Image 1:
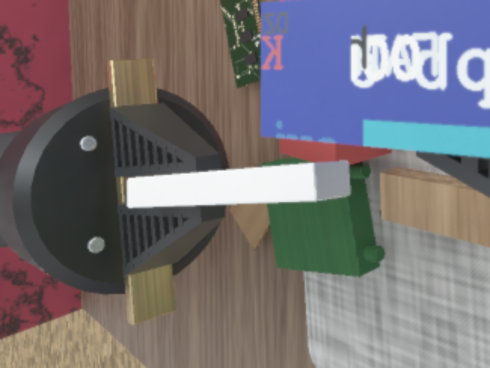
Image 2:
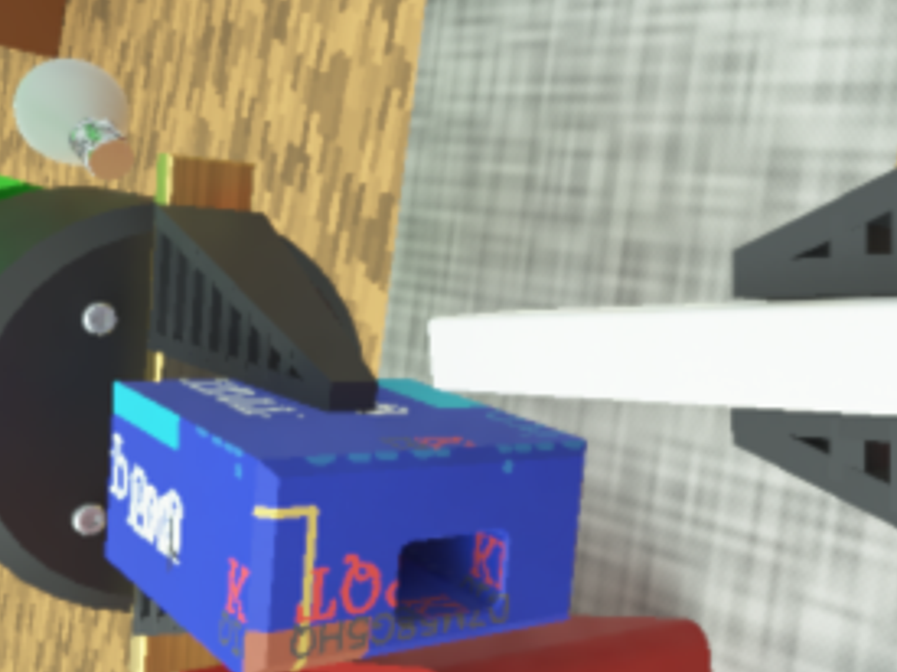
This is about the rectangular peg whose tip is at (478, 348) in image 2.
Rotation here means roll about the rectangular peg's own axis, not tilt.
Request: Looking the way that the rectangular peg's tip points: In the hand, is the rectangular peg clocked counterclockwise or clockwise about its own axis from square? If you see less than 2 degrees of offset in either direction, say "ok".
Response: Counterclockwise
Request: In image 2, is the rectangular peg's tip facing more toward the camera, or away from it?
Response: Away
